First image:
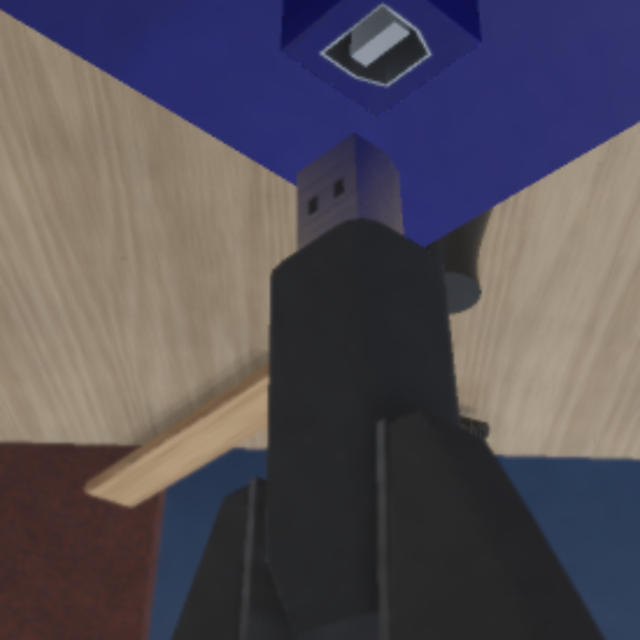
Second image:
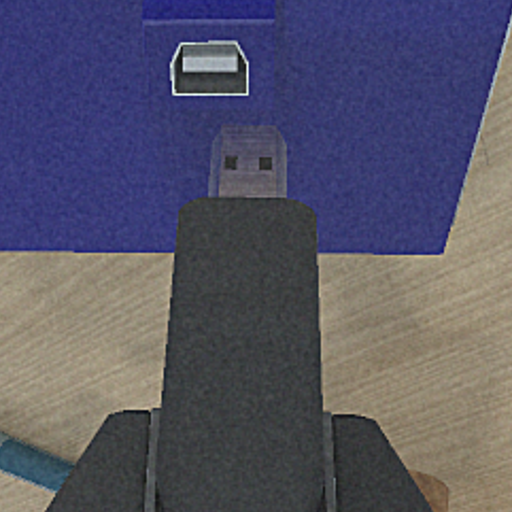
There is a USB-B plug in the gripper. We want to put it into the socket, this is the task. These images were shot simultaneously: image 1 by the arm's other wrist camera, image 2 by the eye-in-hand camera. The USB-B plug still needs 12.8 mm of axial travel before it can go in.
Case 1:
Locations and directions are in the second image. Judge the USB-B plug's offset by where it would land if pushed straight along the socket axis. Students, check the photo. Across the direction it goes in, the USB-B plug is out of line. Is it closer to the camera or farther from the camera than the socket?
Closer
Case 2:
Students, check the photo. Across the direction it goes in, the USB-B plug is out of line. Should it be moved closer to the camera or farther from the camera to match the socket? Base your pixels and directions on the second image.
Farther
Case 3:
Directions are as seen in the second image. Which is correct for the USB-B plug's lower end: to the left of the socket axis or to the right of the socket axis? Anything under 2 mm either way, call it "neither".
right
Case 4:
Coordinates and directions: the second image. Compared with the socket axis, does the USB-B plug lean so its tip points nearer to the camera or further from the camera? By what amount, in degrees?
2 deg further
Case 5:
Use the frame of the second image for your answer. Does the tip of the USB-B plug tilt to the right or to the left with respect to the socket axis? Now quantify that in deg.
1 deg right
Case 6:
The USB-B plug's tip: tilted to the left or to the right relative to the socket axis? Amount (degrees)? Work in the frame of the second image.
1 deg right
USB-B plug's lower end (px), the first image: (352, 167)
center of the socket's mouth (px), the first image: (380, 50)
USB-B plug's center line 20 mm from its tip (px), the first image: (359, 343)
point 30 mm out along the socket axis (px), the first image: (384, 290)
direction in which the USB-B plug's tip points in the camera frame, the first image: [0.01, -0.79, 0.61]
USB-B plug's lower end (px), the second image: (249, 147)
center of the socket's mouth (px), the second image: (209, 69)
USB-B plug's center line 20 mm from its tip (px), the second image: (244, 301)
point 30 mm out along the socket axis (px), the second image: (201, 282)
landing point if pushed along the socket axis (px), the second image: (249, 65)
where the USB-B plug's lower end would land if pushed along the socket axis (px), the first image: (352, 76)
